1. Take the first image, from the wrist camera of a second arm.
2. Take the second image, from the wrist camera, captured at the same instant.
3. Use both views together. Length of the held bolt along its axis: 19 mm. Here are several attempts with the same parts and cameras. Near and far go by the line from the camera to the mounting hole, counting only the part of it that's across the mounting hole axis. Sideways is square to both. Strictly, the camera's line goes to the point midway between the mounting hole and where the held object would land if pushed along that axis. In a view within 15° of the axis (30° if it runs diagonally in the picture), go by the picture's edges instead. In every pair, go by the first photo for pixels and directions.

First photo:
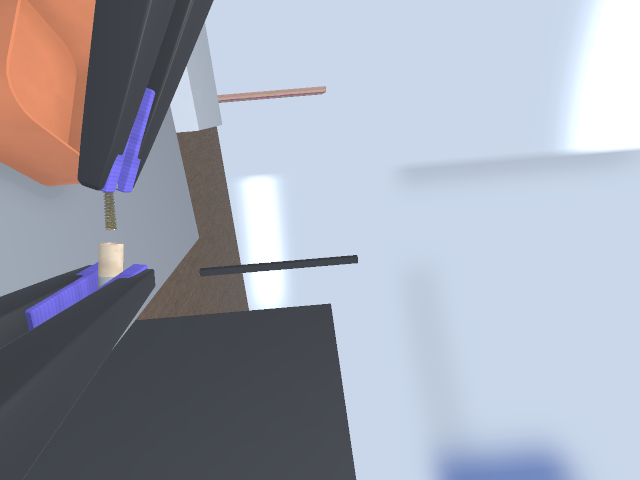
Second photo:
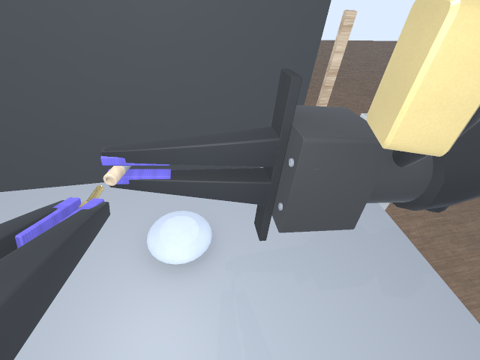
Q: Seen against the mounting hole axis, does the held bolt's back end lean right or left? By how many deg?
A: Left, 5°
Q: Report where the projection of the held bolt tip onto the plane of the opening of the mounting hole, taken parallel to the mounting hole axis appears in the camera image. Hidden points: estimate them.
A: (110, 242)
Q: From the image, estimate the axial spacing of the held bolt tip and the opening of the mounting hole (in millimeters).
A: 4.8 mm

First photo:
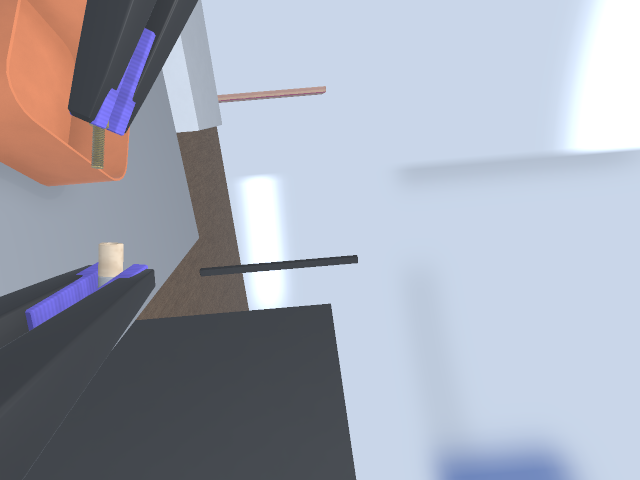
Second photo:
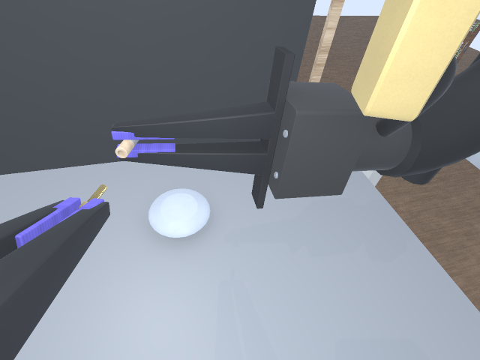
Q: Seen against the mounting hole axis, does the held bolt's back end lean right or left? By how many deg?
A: Right, 1°
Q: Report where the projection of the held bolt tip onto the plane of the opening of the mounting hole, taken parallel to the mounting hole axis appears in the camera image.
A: (95, 242)
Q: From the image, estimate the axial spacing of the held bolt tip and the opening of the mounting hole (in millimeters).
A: 27.1 mm

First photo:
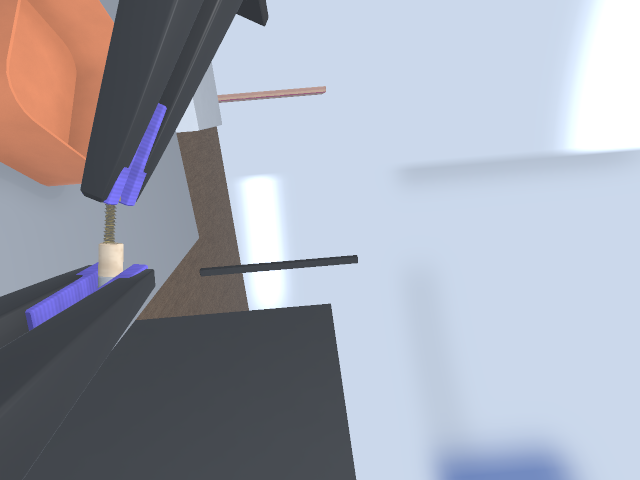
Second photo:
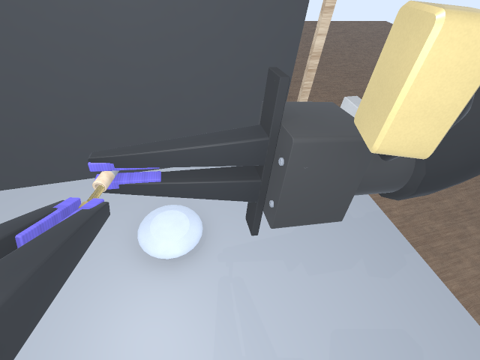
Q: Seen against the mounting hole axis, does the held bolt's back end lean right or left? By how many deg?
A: Right, 1°
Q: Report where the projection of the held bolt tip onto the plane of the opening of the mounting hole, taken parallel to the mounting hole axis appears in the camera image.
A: (109, 243)
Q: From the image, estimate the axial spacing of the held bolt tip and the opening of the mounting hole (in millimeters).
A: 0.2 mm
